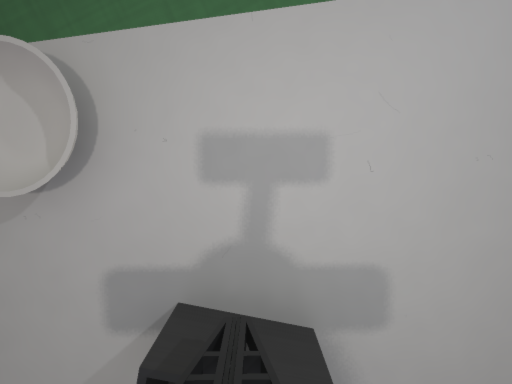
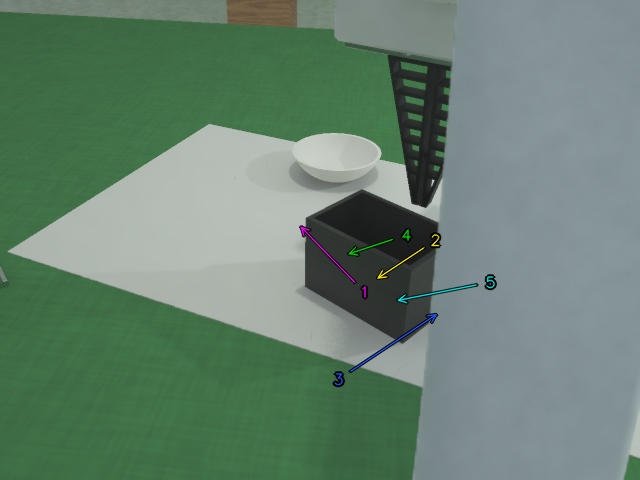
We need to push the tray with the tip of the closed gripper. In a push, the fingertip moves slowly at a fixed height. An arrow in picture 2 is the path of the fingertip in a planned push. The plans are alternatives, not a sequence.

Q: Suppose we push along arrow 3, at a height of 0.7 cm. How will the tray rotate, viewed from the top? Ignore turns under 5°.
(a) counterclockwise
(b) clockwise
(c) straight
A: a

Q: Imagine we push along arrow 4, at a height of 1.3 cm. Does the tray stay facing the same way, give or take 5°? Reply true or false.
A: false
